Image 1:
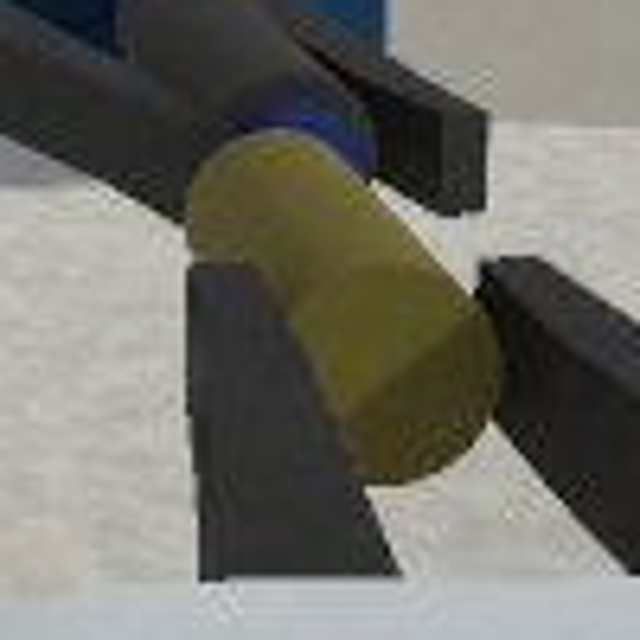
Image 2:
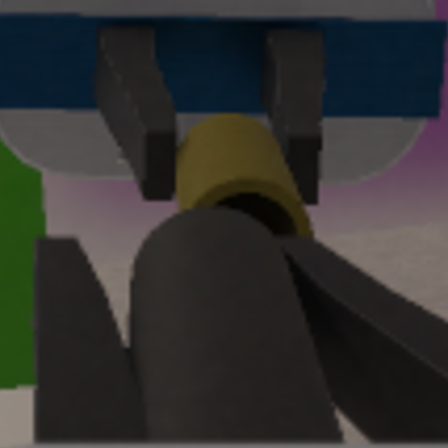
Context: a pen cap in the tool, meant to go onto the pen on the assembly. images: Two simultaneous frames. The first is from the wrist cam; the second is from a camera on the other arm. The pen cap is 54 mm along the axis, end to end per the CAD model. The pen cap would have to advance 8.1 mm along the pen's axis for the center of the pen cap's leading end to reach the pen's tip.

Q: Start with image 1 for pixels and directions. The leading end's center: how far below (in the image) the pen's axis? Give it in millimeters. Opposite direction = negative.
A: 1.0
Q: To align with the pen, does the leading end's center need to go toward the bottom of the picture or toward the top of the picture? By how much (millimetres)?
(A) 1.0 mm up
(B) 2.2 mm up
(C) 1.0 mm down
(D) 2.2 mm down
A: A
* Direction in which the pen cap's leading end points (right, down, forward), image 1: [0.02, -0.25, 0.97]
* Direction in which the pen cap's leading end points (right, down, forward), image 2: [-0.17, 0.26, -0.95]
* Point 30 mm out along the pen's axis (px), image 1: (376, 260)
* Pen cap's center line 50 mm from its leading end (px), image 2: (229, 170)
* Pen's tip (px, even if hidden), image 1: (317, 189)
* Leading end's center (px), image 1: (272, 216)
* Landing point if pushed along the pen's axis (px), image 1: (260, 199)
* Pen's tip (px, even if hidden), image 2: (205, 248)
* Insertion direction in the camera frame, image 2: [-0.17, 0.26, -0.95]
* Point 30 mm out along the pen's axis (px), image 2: (198, 199)
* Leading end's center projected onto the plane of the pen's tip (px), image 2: (249, 257)
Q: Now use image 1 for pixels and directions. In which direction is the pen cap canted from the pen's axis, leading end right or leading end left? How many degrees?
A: 0°
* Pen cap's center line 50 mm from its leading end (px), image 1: (373, 360)
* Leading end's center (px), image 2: (246, 242)
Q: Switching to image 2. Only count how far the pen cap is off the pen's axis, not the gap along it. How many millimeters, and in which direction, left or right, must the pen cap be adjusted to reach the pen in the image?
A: 5.4 mm, left
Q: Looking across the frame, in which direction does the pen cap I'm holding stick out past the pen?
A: To the right.
